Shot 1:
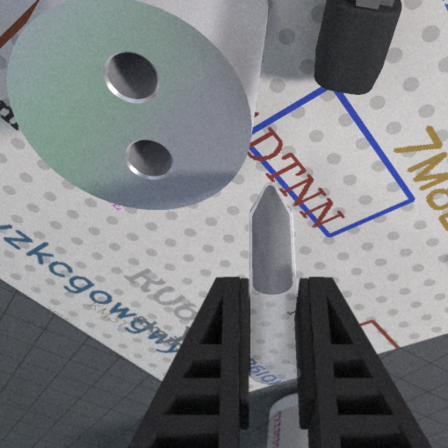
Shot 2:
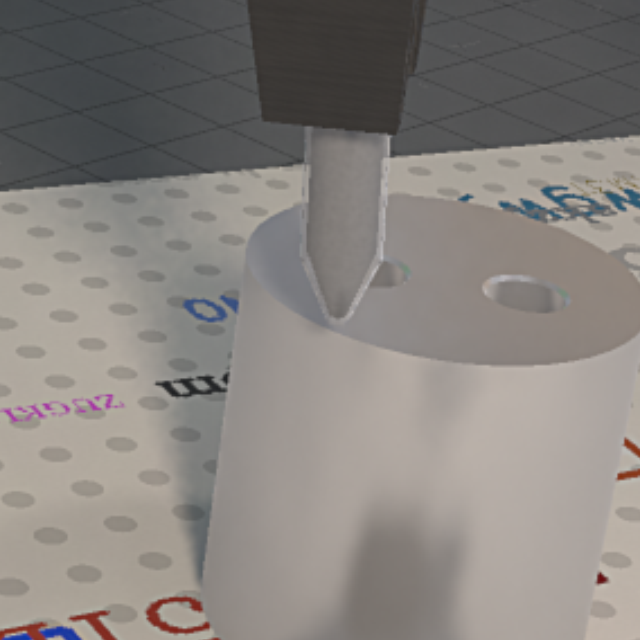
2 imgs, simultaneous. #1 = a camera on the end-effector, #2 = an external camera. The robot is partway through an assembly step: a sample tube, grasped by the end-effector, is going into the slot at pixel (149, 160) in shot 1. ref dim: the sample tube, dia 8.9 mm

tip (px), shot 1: (270, 185)
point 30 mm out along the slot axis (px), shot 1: (119, 266)
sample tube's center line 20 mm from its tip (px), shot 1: (272, 263)
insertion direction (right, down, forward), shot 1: [0.09, -0.82, 0.57]
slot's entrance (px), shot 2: (366, 268)
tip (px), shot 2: (337, 320)
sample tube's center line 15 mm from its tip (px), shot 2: (344, 196)
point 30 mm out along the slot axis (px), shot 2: (403, 29)
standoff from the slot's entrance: 5 mm
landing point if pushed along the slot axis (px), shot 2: (331, 358)
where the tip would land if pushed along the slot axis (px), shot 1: (271, 171)
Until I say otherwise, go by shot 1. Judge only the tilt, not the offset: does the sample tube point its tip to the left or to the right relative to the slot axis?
left
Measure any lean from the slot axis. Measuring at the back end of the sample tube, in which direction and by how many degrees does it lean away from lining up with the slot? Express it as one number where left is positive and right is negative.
-6°
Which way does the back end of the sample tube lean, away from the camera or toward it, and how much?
Away from the camera, 3 degrees.
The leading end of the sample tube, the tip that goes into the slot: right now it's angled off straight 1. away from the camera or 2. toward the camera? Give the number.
2
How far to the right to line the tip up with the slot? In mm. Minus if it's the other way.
-26
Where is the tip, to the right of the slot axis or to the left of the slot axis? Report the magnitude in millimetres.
26 mm right
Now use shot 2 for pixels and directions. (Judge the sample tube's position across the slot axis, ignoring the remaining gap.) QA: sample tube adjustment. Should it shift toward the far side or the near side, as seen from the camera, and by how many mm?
Far side, 26 mm
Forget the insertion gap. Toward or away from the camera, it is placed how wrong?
Too much toward the camera
